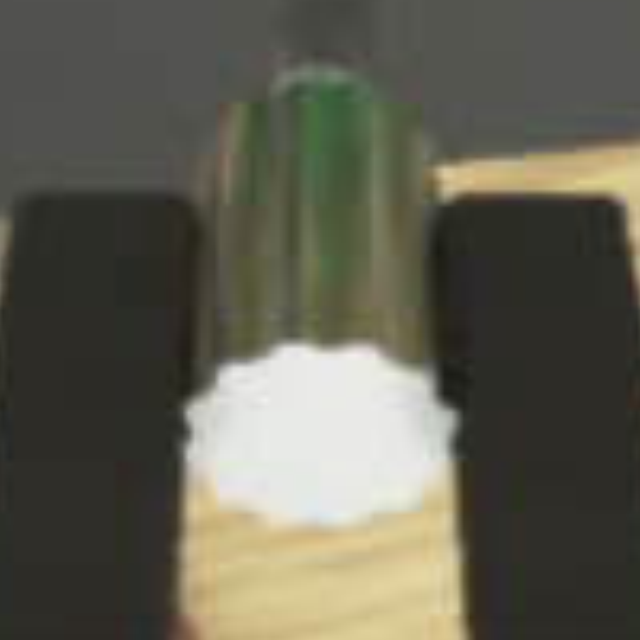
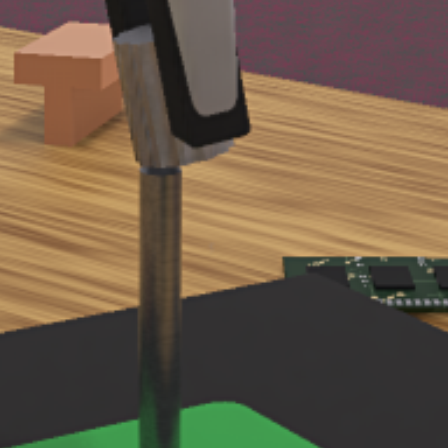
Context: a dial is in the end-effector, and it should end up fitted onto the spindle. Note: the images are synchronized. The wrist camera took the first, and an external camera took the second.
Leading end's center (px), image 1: (320, 165)
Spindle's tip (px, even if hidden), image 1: (322, 110)
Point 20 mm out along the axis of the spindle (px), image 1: (302, 456)
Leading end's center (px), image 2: (184, 152)
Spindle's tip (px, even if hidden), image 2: (160, 164)
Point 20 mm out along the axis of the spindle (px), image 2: (161, 24)
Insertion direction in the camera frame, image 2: [0.00, 0.97, 0.24]
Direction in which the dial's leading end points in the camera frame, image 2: [0.18, 0.95, 0.24]
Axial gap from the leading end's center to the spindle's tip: 0.14 cm
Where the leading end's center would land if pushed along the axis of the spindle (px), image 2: (184, 162)
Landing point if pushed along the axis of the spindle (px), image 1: (321, 144)
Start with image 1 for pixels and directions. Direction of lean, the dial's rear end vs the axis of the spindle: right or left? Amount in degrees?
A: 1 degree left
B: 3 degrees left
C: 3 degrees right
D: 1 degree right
C
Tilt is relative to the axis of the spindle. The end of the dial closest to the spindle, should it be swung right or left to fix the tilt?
It should be swung right.
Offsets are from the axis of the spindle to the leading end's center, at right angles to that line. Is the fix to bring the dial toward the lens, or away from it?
Toward the lens, 3.5 mm.
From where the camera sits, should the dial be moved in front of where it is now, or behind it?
in front
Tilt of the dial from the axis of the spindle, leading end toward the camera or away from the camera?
Away
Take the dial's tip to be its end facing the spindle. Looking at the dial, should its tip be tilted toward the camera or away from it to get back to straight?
toward
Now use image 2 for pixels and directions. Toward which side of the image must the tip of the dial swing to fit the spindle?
Left
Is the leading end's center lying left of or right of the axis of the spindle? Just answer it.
Right
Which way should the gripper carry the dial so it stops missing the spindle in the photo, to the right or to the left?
It should carry it to the left.
